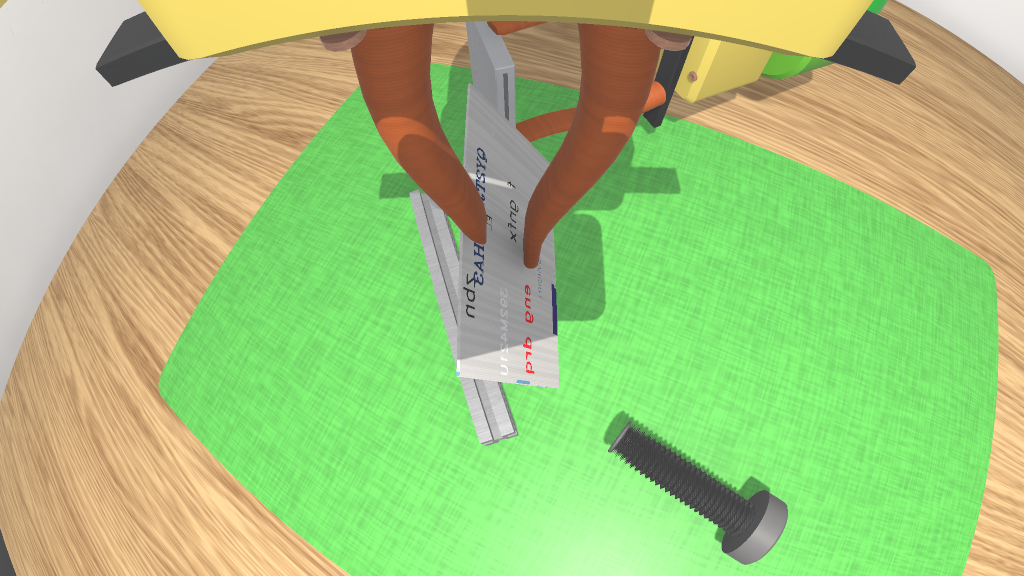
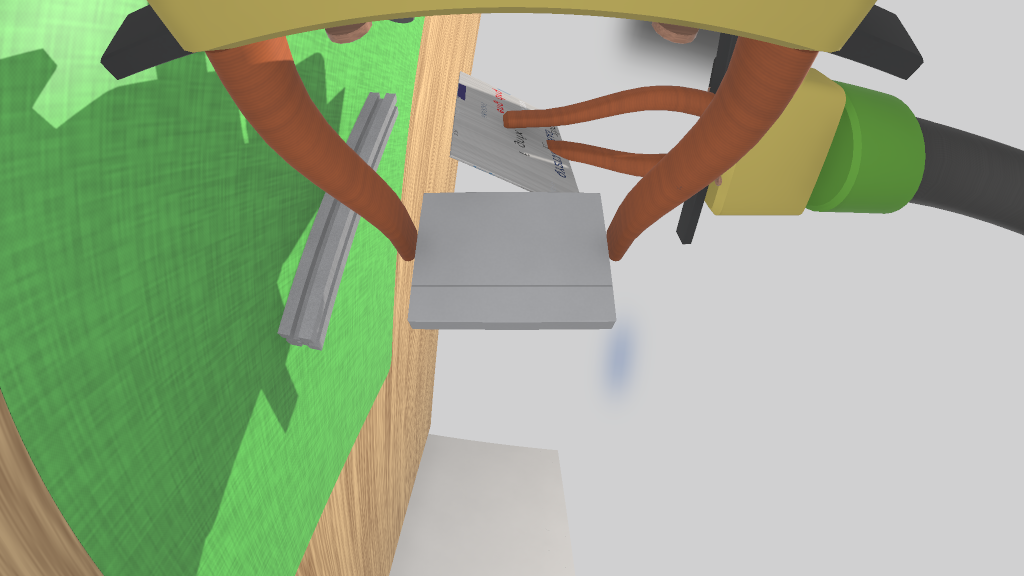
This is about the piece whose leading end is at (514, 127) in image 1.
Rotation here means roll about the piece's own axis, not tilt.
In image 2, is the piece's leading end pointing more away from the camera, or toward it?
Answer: Toward
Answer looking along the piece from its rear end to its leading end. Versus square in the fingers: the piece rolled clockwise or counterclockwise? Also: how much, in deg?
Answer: Counterclockwise, 31 degrees
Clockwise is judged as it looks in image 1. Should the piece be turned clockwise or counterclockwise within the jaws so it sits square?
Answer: Clockwise
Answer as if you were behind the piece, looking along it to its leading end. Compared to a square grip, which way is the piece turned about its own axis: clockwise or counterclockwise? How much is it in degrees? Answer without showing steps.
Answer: Counterclockwise, 31 degrees
